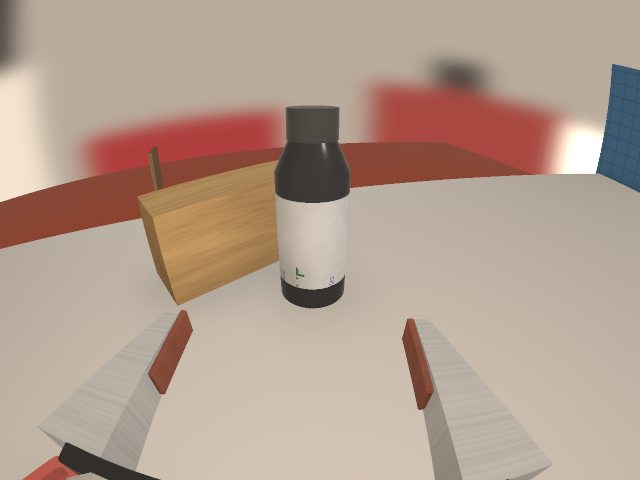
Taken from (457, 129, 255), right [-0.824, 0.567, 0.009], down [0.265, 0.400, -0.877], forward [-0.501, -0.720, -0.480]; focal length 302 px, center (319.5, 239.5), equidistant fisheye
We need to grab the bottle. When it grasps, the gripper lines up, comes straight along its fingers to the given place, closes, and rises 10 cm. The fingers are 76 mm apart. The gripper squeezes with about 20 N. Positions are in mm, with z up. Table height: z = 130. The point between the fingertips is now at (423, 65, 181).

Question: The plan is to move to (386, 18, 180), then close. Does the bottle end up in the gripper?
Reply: No.
